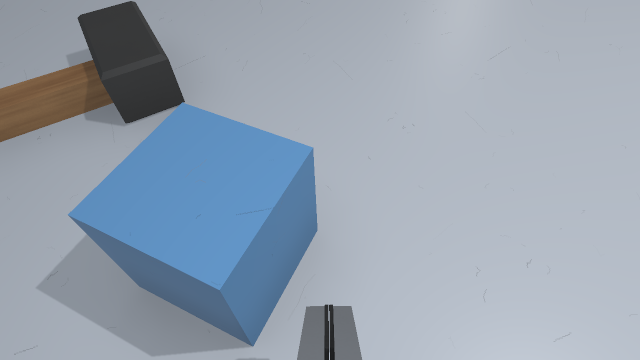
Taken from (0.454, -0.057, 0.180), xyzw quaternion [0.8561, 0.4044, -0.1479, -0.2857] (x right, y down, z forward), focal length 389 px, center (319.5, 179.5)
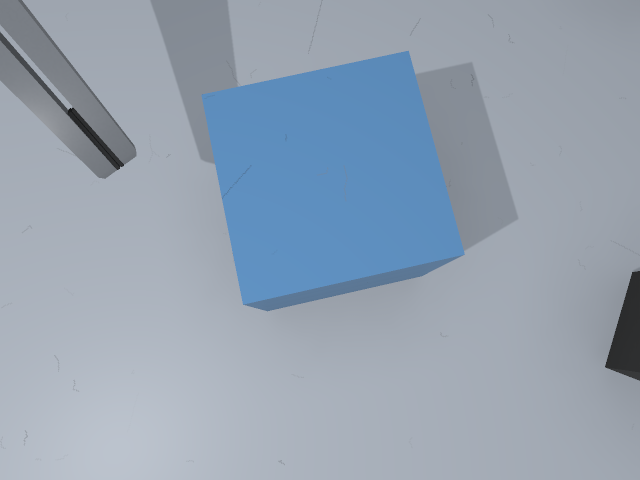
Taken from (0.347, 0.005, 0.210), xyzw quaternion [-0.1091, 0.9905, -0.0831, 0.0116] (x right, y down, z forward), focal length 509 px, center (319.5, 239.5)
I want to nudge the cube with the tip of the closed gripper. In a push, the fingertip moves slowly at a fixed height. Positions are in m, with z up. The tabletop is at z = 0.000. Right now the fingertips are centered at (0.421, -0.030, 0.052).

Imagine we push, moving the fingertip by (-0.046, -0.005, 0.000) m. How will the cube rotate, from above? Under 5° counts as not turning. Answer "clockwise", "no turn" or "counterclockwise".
no turn

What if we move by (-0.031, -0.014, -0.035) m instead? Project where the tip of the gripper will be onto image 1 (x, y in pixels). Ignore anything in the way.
(256, 305)

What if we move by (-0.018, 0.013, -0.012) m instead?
(325, 267)

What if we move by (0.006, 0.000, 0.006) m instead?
(341, 322)
